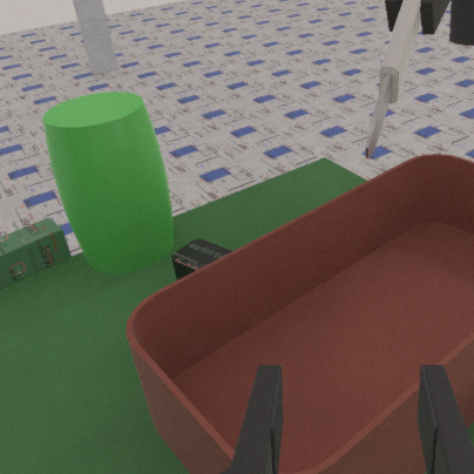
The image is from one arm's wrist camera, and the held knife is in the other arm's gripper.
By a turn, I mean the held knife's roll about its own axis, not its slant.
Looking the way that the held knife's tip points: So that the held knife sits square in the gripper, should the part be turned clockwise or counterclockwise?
Clockwise

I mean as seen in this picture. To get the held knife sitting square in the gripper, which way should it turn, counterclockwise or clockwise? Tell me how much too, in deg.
Counterclockwise, 9°
